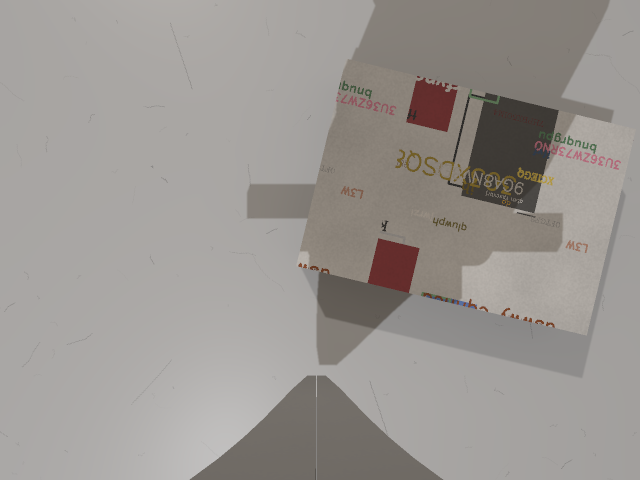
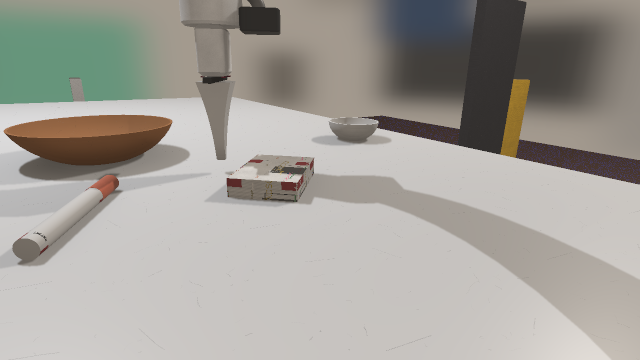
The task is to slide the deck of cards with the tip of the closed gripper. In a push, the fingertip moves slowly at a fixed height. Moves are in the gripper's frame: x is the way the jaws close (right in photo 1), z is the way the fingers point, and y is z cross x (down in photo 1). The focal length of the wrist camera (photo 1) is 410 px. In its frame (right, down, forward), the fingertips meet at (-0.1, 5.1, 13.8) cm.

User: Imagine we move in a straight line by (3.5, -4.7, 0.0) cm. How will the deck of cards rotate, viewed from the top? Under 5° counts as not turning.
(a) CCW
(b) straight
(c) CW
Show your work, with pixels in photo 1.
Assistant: The push goes from (316, 389) to (420, 249).
In photo 1, it goes mostly up.
The center of mass is at (456, 200). Projected to the push's height, it's at (461, 198).
The push's line passes through the center of mass.
Pushing up, through the center of mass, slides it with almost no turn.
Answer: b
